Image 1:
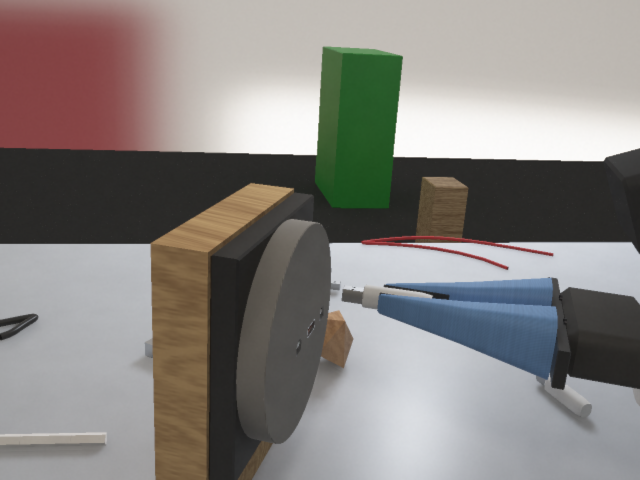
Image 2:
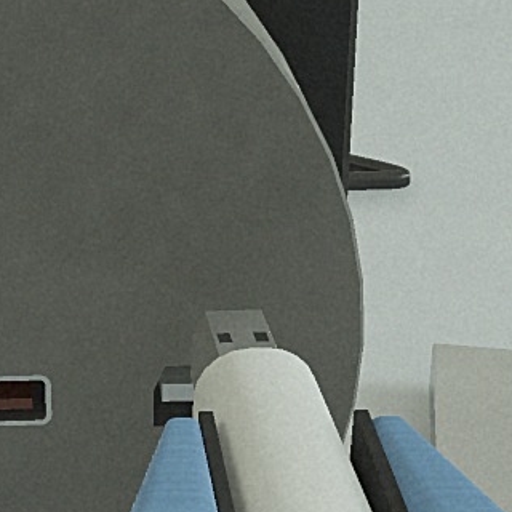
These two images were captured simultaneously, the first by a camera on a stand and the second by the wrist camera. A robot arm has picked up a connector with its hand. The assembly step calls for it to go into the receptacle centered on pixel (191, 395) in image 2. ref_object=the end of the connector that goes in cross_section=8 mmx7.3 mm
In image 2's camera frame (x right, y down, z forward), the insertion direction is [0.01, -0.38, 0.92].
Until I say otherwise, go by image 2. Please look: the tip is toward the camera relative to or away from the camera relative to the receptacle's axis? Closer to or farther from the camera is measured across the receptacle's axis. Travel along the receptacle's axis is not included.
toward
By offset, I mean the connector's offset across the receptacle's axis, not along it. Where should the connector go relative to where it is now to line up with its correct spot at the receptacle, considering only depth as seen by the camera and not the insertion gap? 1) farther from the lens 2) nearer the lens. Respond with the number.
1
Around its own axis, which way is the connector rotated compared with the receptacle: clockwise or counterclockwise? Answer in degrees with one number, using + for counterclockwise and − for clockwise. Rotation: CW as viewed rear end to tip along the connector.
-1
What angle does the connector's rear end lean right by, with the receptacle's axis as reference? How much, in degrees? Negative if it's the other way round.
2
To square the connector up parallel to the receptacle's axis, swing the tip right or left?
right
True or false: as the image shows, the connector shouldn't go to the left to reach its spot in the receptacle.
False
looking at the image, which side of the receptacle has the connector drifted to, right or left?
right
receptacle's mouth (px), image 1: x=321, y=312
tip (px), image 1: x=343, y=292
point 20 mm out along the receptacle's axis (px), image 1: x=355, y=318
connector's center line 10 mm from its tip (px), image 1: x=360, y=295
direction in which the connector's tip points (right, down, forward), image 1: [-0.97, -0.12, 0.20]
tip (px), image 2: x=231, y=341
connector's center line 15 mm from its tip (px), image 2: x=259, y=423
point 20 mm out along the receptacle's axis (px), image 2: x=212, y=504
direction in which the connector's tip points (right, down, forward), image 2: [-0.04, -0.38, 0.92]
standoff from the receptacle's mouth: 11.2 mm
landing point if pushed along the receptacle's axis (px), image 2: x=217, y=289
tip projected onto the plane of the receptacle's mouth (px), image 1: x=324, y=289
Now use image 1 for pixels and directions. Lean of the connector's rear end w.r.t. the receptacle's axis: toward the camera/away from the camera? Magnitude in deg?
2° away
